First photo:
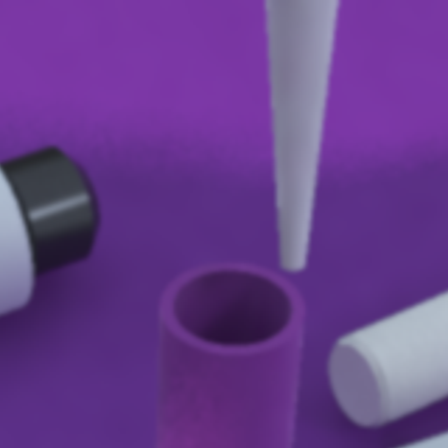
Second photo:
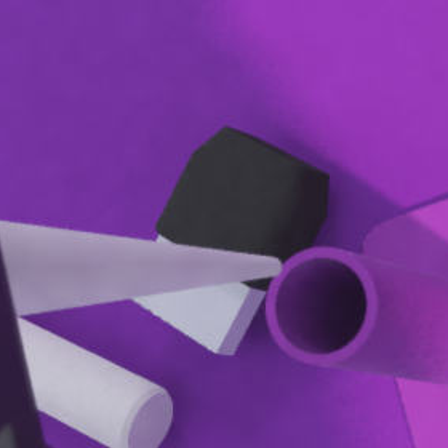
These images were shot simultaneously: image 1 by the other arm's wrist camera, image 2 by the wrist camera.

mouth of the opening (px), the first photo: (232, 307)
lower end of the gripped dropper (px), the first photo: (292, 264)
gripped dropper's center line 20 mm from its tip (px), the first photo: (300, 50)
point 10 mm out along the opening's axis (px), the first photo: (238, 217)
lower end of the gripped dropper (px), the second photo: (273, 266)
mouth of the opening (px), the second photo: (320, 305)
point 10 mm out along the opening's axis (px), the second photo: (278, 296)
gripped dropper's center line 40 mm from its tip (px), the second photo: (43, 269)
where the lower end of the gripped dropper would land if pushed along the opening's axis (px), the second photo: (292, 271)
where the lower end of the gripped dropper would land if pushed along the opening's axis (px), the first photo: (289, 304)

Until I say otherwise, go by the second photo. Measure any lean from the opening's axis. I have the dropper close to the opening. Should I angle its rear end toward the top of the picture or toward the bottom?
Top

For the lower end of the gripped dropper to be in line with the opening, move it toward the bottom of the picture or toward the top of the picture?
down

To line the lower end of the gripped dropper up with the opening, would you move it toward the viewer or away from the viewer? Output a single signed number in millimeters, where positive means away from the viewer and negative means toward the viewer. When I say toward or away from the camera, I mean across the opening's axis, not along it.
-4.4

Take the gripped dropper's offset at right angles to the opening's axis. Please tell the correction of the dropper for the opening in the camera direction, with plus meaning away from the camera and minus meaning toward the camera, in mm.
-4.4 mm

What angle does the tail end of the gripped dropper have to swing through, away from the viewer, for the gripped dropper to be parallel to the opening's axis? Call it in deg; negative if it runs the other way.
-4

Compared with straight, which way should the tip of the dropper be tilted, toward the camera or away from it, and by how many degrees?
Away from the camera, 4°

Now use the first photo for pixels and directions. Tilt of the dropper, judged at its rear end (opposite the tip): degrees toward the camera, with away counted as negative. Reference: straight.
-8°

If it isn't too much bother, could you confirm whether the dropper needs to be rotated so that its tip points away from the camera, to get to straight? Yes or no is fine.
Yes
